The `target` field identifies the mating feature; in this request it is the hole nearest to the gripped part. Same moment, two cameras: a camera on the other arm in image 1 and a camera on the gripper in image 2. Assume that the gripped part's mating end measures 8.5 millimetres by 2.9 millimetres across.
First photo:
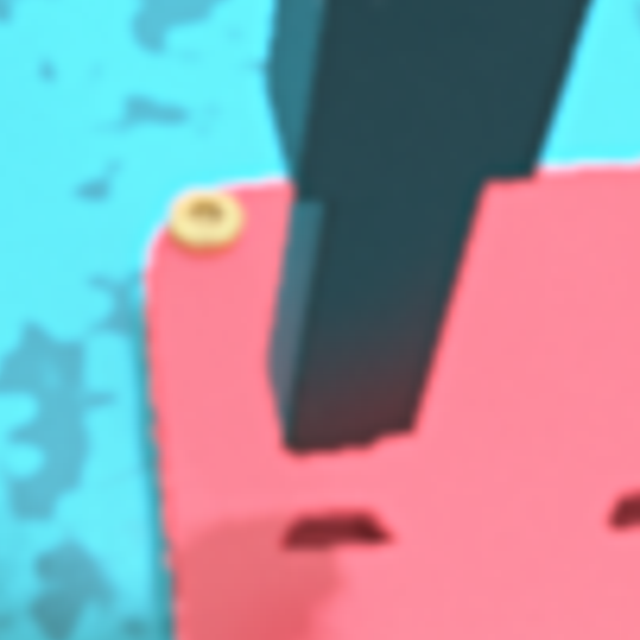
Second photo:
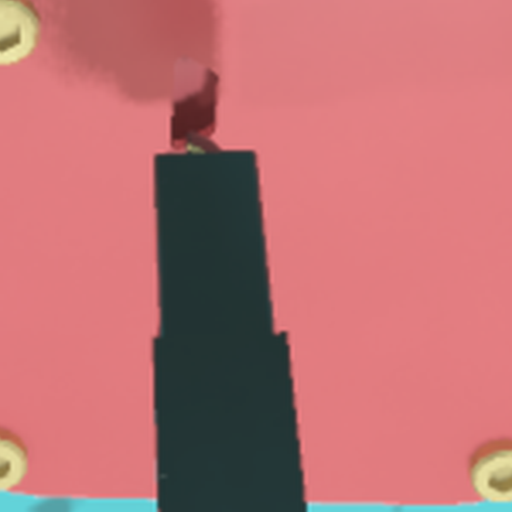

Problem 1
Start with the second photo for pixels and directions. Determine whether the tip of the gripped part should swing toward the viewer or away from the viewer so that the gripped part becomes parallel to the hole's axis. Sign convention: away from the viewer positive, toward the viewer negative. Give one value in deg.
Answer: 2

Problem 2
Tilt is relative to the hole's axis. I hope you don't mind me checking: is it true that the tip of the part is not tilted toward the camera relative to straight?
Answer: No

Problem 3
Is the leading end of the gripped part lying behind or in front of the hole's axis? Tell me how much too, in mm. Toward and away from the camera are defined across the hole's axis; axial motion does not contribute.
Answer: in front, 1.7 mm

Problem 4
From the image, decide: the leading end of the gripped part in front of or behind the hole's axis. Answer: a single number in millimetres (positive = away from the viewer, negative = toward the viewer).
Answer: -1.7

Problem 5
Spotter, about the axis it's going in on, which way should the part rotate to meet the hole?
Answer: Clockwise

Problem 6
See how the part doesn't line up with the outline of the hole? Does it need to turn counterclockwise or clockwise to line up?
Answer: clockwise

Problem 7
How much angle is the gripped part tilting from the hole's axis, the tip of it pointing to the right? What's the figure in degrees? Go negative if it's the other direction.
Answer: 0
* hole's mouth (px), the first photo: [336, 528]
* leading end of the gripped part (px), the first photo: [328, 444]
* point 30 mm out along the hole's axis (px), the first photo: [383, 268]
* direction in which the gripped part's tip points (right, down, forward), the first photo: [-0.06, 0.44, 0.89]
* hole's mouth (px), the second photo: [194, 104]
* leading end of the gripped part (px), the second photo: [202, 160]
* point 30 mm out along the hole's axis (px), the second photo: [211, 320]
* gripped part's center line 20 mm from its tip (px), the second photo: [214, 319]
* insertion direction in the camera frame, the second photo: [-0.02, -0.52, 0.85]
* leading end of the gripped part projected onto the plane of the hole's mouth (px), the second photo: [197, 87]
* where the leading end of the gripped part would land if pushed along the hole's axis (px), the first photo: [315, 528]
